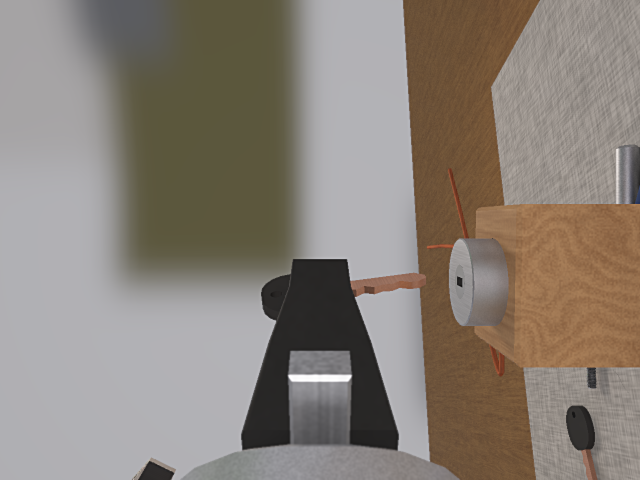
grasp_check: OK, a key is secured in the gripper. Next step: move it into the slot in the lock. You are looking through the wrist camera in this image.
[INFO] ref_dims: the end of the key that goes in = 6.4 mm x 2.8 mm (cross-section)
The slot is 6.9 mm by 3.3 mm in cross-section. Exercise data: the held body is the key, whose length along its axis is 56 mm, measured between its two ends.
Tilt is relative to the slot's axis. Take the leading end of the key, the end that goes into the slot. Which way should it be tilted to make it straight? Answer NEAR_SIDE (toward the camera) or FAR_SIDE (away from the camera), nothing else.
NEAR_SIDE
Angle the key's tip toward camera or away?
toward
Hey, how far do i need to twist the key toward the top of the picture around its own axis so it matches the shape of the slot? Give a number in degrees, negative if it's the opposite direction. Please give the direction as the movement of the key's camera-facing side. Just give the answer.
+22
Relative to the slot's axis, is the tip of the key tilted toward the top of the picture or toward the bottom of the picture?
Up
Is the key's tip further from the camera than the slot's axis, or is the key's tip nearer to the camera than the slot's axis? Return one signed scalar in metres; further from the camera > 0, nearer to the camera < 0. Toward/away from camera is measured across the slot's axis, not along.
-0.0111
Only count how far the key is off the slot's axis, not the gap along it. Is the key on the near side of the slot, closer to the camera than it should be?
Yes
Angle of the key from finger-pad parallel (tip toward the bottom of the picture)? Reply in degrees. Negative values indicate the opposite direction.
-3
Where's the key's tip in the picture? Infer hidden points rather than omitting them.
(425, 279)
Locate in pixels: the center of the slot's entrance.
(459, 281)
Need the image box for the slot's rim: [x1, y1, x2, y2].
[457, 276, 462, 287]
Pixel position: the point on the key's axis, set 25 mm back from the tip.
(353, 289)
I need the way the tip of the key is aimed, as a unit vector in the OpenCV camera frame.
[0.99, -0.12, 0.12]
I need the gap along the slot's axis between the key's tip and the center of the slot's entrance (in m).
0.0149
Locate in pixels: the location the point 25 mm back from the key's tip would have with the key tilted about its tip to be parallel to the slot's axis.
(351, 279)
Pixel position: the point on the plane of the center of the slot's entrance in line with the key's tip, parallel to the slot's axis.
(468, 279)
